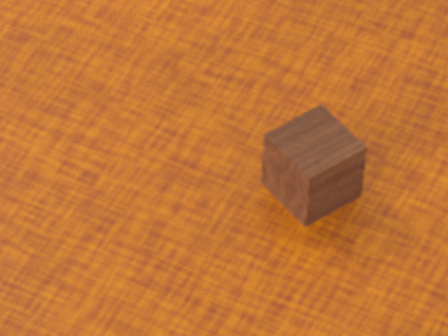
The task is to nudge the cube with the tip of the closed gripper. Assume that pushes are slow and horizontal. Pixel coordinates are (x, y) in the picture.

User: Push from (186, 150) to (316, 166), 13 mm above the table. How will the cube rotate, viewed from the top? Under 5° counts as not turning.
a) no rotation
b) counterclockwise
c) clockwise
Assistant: a
